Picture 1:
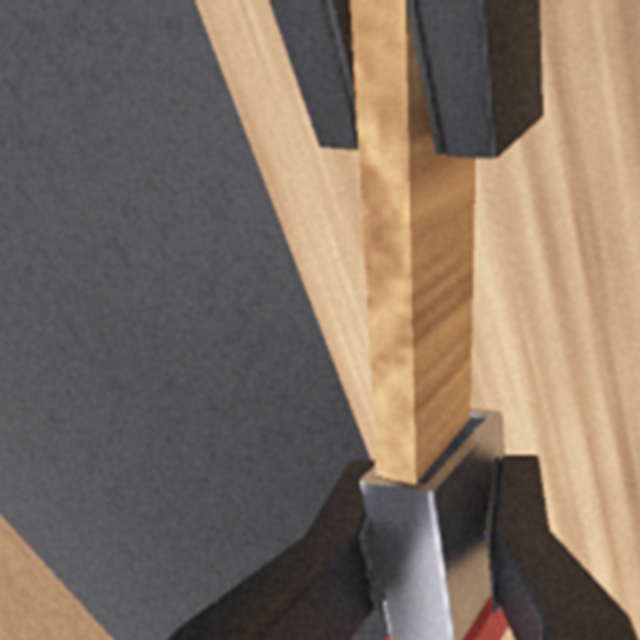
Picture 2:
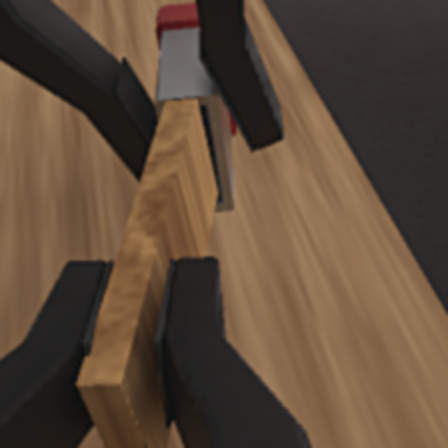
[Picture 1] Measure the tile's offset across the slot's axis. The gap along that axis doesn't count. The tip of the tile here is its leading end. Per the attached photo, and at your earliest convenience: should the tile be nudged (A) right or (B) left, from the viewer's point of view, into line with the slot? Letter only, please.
A
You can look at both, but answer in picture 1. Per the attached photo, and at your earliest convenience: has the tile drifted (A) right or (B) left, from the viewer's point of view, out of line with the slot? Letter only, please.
B
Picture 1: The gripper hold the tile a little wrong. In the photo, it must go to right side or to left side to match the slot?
Right side
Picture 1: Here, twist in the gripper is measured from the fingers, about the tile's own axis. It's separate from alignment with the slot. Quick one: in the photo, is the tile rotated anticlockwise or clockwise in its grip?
It's rotated anticlockwise in its grip.
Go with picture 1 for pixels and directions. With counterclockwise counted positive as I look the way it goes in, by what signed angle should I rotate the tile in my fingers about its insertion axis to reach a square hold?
-7°
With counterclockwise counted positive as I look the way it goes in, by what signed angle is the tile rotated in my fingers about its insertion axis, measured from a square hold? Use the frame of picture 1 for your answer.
7°
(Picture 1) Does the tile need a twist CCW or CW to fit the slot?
It needs a 3° twist CW.
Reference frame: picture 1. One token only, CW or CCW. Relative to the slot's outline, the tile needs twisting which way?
CW
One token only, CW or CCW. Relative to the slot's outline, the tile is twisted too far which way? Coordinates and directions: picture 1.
CCW
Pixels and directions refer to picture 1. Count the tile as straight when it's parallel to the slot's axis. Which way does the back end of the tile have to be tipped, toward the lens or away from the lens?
Away from the lens
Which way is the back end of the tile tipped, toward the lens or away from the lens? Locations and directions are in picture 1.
Toward the lens
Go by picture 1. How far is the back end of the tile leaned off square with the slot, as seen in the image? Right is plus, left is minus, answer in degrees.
6°
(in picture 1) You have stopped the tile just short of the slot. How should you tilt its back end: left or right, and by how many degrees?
Left, 6°
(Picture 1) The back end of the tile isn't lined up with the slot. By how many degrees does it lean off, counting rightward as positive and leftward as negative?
+6°
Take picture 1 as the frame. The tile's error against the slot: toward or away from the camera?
Toward
